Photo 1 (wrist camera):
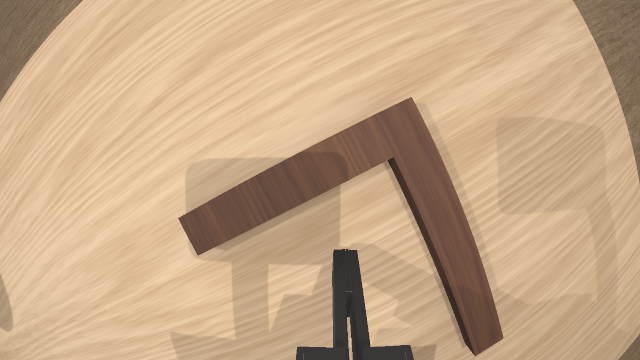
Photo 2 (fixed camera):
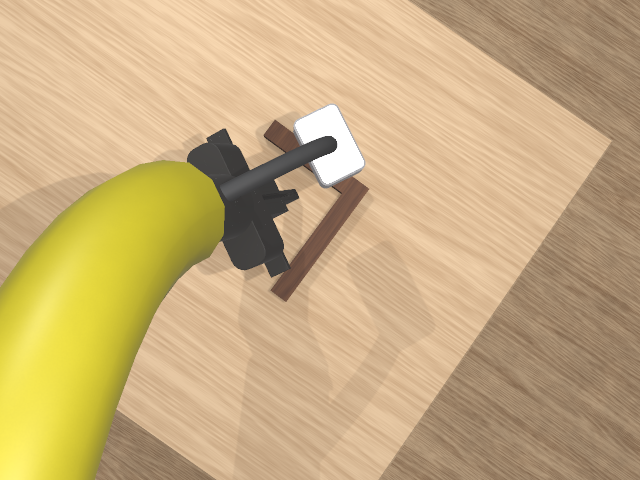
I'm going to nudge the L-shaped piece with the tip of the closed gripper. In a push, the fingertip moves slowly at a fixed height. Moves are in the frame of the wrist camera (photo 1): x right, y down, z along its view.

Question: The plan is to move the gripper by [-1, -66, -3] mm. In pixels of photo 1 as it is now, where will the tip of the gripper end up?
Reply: [343, 111]

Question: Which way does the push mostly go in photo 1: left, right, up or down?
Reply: up

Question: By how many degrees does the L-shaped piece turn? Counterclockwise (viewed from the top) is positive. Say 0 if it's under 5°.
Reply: -16
